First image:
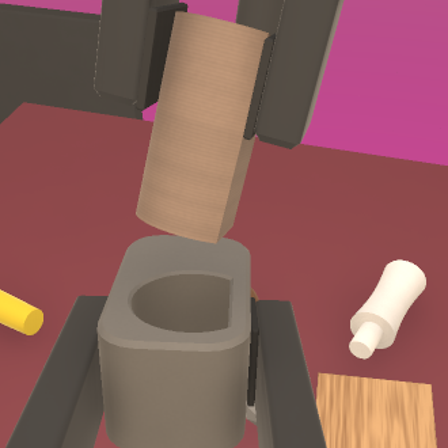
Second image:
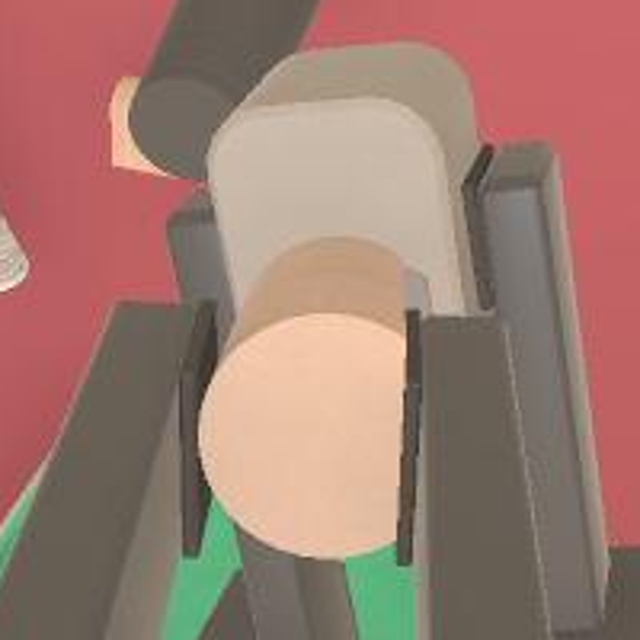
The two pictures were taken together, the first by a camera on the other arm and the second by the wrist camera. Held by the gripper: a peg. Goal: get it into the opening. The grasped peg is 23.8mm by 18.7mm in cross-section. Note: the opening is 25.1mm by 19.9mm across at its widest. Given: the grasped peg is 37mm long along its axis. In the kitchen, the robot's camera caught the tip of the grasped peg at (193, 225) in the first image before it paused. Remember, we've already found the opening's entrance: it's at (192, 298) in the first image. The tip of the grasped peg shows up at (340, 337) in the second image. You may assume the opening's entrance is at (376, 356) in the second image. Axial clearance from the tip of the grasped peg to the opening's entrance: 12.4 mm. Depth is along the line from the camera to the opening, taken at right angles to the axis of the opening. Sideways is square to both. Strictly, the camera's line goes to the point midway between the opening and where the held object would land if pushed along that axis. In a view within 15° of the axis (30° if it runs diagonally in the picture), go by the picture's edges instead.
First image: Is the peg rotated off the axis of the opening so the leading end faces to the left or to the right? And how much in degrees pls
12.7° left

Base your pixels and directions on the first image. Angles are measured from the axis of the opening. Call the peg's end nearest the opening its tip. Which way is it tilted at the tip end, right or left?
left

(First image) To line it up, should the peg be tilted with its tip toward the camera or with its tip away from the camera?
Tilt it 9.4° with its tip away from the camera.

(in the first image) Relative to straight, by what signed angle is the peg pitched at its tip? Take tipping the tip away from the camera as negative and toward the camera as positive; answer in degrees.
+9.4°

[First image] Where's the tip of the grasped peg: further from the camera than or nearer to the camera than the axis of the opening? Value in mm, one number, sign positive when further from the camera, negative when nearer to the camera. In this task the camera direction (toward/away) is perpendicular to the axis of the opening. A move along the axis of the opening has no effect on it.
8.6

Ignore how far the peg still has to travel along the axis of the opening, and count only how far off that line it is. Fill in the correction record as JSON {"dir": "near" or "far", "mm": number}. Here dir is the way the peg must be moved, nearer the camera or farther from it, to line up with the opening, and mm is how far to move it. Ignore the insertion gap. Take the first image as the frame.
{"dir": "near", "mm": 8.6}

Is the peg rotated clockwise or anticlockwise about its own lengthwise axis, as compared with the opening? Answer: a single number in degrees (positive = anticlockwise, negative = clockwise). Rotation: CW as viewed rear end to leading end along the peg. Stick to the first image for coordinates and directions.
-9.8

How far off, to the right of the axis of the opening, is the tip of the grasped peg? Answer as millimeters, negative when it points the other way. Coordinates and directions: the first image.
0.0
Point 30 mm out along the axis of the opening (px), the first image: (193, 151)
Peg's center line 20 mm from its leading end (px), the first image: (216, 126)
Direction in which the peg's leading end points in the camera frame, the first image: [-0.24, 0.91, 0.35]
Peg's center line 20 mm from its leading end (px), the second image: (334, 385)
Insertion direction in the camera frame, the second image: [0.16, -0.46, 0.87]
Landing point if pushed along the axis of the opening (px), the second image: (361, 294)
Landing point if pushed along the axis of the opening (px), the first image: (193, 279)

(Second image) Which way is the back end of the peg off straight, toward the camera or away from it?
Toward the camera, by 14.9°.

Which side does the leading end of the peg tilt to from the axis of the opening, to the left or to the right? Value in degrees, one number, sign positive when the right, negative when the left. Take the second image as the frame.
-5.1
